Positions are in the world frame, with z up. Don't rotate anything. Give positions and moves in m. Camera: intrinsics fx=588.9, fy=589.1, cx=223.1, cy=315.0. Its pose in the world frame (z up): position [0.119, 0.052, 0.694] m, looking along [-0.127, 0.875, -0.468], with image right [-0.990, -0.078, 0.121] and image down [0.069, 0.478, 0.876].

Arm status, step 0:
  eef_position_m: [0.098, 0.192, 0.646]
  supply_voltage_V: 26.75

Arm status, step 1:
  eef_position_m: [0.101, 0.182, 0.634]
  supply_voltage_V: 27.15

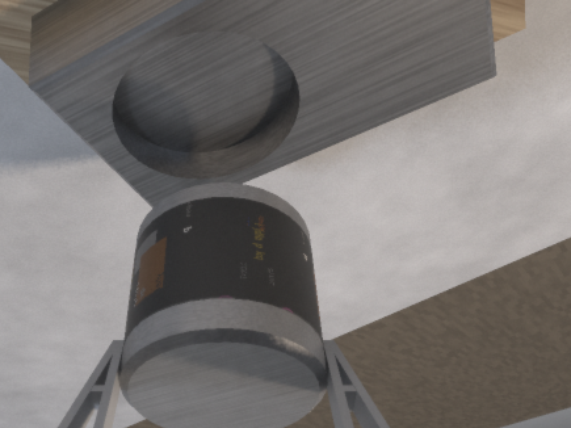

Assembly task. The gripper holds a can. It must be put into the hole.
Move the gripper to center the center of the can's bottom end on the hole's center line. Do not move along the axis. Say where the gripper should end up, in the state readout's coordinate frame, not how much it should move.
[0.102, 0.169, 0.634]
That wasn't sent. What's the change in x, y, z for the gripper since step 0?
[0.003, -0.010, -0.012]
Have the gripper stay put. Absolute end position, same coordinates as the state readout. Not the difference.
[0.101, 0.182, 0.634]
